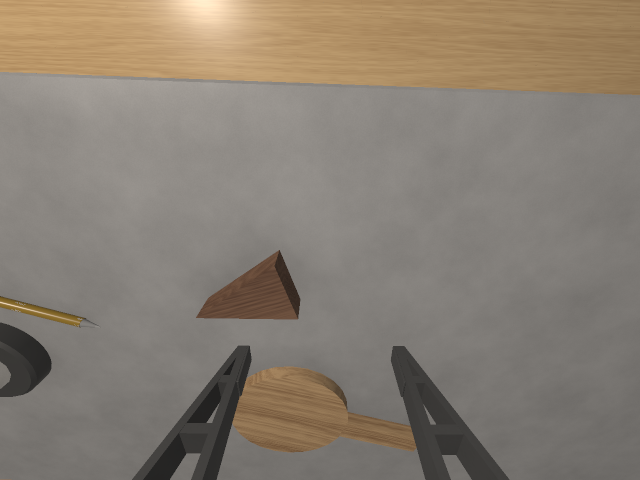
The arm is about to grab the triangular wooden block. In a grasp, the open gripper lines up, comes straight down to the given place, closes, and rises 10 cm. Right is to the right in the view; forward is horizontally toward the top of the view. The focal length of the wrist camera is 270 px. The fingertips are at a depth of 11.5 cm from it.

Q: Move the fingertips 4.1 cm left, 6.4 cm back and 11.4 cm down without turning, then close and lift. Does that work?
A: No

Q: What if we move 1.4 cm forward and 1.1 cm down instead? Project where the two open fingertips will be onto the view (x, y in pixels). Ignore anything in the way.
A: (253, 309) and (389, 309)

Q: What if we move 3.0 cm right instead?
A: (321, 352) and (462, 353)
